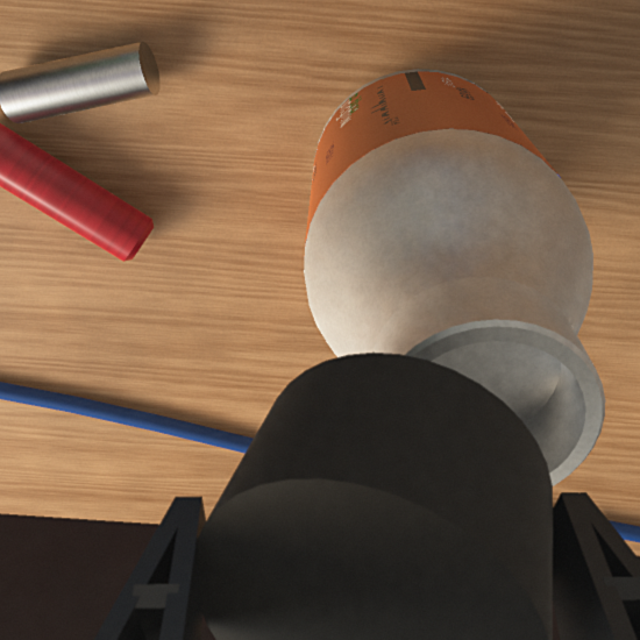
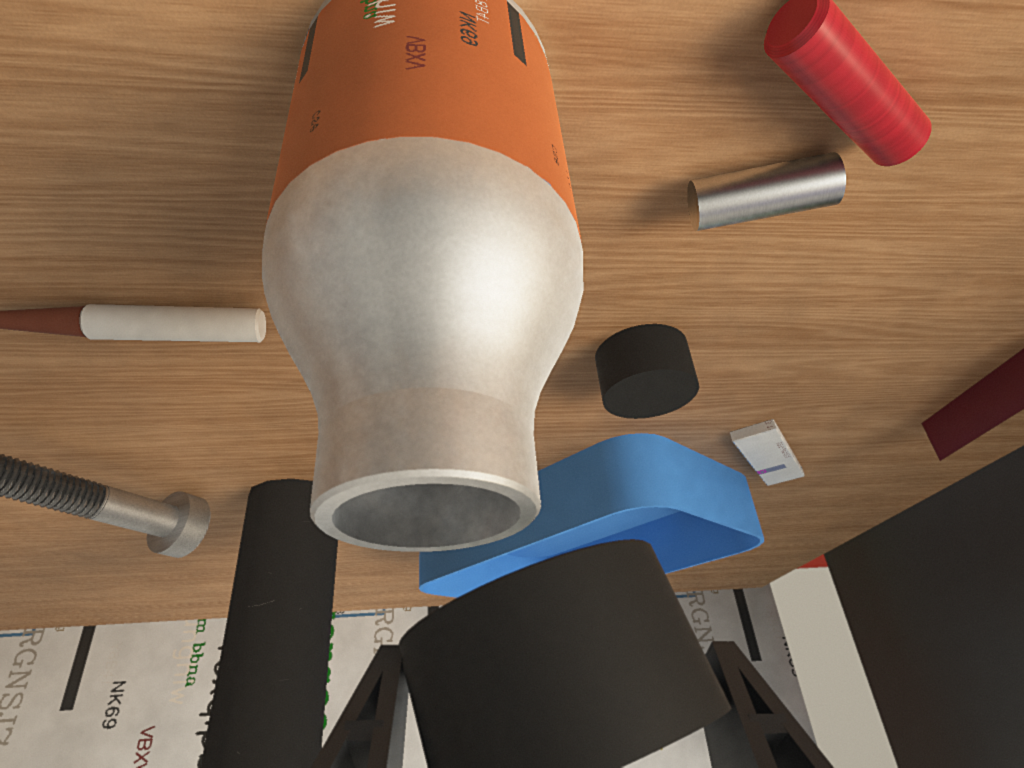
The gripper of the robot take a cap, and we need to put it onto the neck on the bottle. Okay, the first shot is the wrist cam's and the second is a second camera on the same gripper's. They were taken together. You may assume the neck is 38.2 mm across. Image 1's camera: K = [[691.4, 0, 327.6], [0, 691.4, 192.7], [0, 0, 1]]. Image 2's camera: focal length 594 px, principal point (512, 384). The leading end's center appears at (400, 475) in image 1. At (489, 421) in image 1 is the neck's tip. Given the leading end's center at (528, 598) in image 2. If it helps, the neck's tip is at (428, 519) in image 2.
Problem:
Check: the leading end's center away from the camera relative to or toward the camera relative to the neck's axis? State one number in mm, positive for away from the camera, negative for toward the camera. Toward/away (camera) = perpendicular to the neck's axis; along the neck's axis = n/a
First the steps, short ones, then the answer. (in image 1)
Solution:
Image 1: leading end at (400, 475), neck at (489, 421)
Image 2: leading end at (528, 598), neck at (428, 519)
Let g be the gap along the axis, d the offset away from image 1's camera, and s the offset to the right in image 1
s ≈ -15.2 mm
In image 1 it looks 4.4 mm out along the axis: 0.66 g + 0.74 d + 0.07 s = 4.4
In image 2 it looks 12.8 mm out along the axis: 0.94 g - 0.31 d + 0.1 s = 12.8
Solving: g = 13.7 mm, d = -4.8 mm
Answer: -4.8
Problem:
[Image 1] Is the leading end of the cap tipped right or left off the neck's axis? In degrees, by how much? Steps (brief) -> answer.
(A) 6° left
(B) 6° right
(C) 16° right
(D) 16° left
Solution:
Leading end at (400, 475)
20 mm back along its center line: (367, 595)
If it were straight, that would be at (413, 601)
The difference has a component of 44.4 px left
At about 8.27 px/mm, that's 44.4 / 8.27 = 5.4 mm
Its rear end leans asin(5.4 / 20) = 16° that way, so its leading end points right
Answer: C
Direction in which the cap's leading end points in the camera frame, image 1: [0.29, -0.36, 0.89]
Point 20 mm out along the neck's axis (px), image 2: (428, 648)
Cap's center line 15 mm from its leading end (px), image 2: (565, 698)
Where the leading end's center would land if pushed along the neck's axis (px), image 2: (521, 516)
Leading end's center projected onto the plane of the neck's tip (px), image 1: (393, 413)
